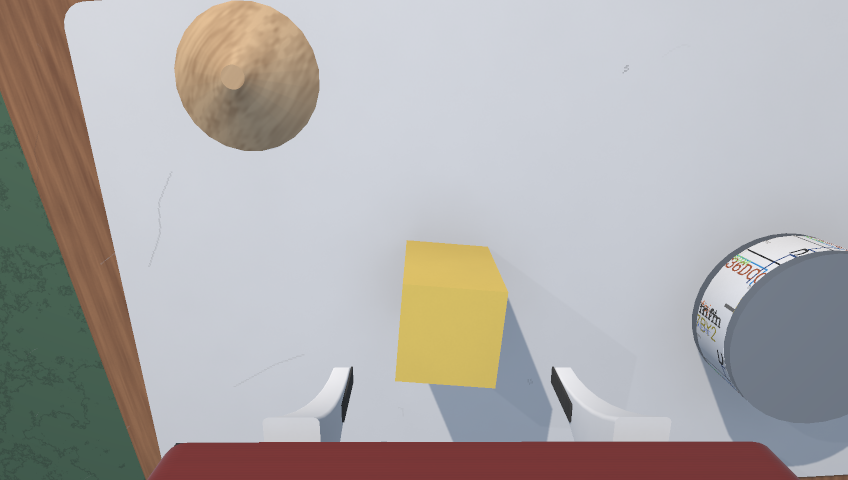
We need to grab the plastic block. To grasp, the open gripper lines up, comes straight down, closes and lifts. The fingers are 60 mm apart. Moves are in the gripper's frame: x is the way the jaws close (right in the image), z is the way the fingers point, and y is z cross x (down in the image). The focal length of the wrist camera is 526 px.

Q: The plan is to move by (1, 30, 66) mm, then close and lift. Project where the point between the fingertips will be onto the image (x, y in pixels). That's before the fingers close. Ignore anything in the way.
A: (444, 358)

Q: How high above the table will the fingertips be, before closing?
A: 45 mm

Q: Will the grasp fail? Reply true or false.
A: false
